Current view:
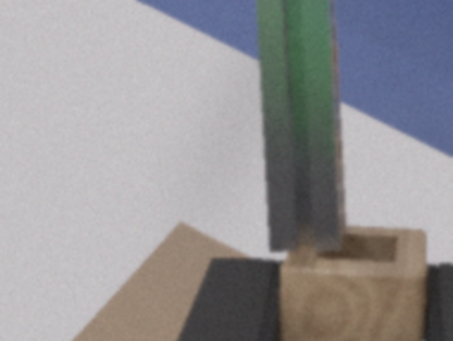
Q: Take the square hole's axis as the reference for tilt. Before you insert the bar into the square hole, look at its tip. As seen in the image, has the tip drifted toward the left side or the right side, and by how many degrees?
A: The right side, 5 degrees
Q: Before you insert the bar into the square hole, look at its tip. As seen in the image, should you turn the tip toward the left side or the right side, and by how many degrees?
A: The left side, 5 degrees
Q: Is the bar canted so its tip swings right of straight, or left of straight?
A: Right
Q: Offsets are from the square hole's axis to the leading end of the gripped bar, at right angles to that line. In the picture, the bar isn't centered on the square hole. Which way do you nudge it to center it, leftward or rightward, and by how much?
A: Rightward, 7.0 mm
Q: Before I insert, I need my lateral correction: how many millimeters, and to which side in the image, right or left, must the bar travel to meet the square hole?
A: 7.0 mm, right
